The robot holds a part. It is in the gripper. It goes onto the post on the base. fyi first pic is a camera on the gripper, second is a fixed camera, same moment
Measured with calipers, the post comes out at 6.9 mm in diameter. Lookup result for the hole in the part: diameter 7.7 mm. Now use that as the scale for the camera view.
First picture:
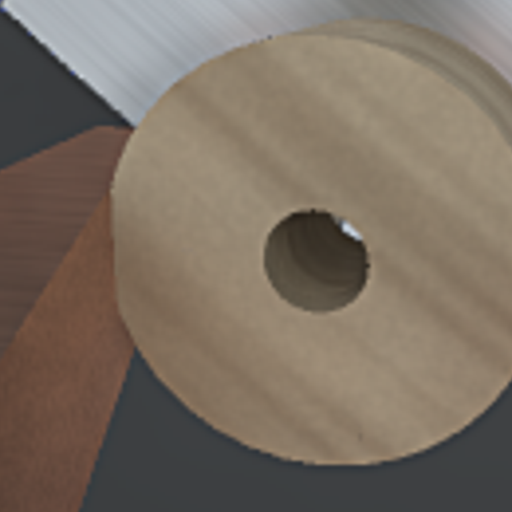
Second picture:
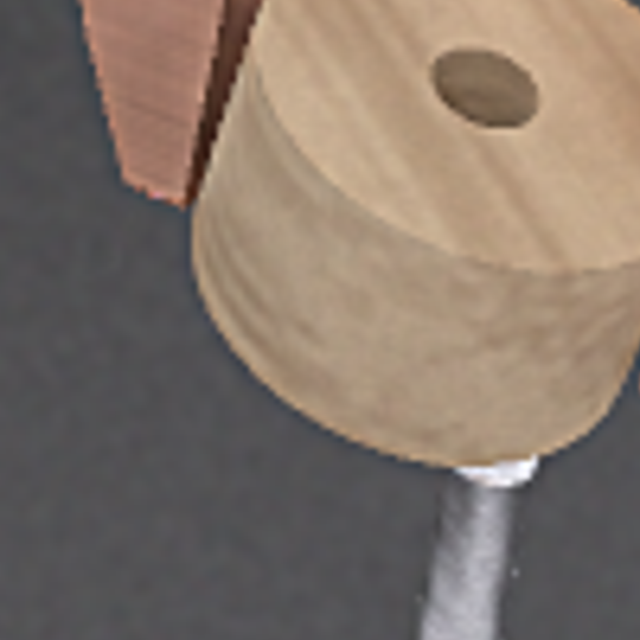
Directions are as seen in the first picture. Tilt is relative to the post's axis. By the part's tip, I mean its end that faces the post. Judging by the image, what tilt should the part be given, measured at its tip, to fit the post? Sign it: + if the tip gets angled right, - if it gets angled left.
-10°
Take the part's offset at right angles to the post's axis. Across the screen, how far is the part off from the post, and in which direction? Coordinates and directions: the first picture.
7 mm to the right
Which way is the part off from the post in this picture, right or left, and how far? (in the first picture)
Right, 7 mm
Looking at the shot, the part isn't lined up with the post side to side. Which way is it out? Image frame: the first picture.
Right
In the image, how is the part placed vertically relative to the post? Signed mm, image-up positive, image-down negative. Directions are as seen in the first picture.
+6 mm
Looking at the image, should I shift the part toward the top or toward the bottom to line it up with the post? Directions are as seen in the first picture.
Shift it toward the bottom of the image.
